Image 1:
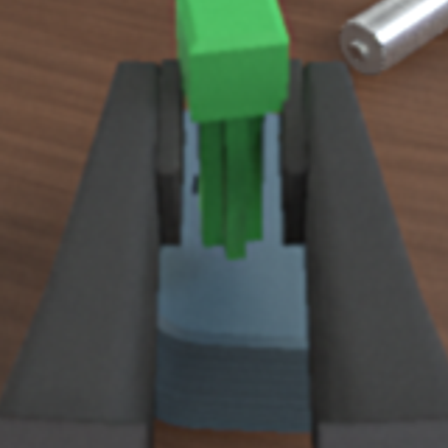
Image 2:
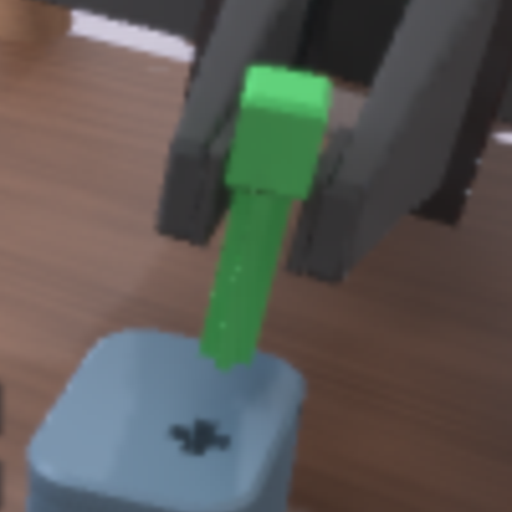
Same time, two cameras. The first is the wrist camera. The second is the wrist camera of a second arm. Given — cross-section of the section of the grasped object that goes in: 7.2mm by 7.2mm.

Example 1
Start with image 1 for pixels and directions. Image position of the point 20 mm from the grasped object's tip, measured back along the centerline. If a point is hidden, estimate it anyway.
(231, 126)

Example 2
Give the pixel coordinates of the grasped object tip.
(231, 237)

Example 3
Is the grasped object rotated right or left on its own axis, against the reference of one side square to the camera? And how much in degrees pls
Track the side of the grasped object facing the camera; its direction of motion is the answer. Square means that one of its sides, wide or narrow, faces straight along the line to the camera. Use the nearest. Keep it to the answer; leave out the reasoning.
10 degrees right

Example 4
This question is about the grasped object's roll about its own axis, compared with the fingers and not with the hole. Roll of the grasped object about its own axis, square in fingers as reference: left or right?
right

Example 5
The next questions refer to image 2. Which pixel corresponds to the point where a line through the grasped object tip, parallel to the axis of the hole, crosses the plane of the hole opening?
(221, 387)

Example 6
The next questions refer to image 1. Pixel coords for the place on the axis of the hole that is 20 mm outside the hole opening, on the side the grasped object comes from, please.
(240, 80)

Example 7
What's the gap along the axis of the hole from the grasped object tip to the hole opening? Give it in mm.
5.0 mm

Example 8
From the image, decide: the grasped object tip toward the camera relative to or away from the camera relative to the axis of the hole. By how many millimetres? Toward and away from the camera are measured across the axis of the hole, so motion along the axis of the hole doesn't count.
12.4 mm toward

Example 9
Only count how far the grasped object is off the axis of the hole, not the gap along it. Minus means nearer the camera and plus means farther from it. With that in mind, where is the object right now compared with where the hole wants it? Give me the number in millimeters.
-12.4 mm

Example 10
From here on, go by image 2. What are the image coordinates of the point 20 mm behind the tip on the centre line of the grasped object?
(257, 221)

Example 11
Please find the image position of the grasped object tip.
(225, 355)

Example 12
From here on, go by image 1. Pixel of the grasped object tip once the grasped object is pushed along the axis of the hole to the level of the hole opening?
(227, 261)

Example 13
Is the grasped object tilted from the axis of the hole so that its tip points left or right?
right

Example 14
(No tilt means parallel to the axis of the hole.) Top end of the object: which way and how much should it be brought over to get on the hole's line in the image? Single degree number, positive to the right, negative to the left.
6°

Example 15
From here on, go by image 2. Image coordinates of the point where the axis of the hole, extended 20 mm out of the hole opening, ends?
(213, 300)

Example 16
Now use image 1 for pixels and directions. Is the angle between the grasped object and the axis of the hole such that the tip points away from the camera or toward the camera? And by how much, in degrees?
1 degree away

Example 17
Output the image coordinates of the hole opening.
(223, 186)

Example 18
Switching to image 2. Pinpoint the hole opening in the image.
(199, 437)

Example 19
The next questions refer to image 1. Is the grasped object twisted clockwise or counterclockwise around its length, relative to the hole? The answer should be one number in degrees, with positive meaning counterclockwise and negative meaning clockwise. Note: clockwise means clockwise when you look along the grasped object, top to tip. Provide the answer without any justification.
+10
